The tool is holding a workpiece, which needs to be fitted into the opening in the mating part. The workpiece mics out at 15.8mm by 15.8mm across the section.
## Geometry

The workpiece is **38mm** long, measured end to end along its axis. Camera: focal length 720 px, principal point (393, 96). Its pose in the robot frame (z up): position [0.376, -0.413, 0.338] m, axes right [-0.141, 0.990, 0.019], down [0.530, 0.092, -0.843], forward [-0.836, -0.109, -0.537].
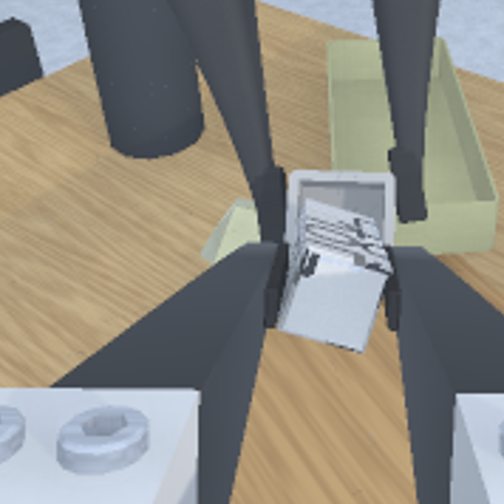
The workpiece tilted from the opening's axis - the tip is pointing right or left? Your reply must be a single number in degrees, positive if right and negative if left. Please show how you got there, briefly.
Tip at (328, 240)
30 mm back along its center line: (333, 286)
If it were straight, that would be at (319, 229)
The difference has a component of 15.2 px right
At about 5.42 px/mm, that's 15.2 / 5.42 = 2.8 mm
Its rear end leans asin(2.8 / 30) = 5° that way, so its tip points left
Answer: -5

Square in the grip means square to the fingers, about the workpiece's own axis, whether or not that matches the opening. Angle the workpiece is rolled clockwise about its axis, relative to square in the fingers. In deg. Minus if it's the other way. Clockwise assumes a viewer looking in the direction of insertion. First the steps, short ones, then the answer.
Across its tip, its midline runs from (298, 231) to (358, 249)
Square in the fingers, that would run from (296, 240) to (359, 240)
So it's rolled about 16° clockwise
Answer: 16

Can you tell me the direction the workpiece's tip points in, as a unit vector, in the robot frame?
[-0.85, -0.24, -0.46]

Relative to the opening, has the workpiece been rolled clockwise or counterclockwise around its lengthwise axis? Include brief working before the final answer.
Across its tip, its midline runs from (298, 231) to (358, 249)
Matched to the opening, that would run from (296, 239) to (359, 241)
So it's rolled about 16° clockwise
Answer: Clockwise

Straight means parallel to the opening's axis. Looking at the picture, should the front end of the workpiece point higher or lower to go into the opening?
lower

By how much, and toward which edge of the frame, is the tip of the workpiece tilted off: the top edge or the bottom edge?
20° toward the top edge

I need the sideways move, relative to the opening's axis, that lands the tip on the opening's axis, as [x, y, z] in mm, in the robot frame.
[-3.3, 1.8, 2.7]

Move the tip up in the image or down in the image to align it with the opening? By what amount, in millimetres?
Up, 4.1 mm

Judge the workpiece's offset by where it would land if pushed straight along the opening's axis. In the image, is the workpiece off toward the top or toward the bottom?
Bottom
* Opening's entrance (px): (340, 225)
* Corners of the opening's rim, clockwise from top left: (298, 180), (385, 182), (382, 271), (293, 269)
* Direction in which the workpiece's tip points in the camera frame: [-0.12, -0.08, 0.99]
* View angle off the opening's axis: 5°
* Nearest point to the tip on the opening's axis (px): (338, 222)
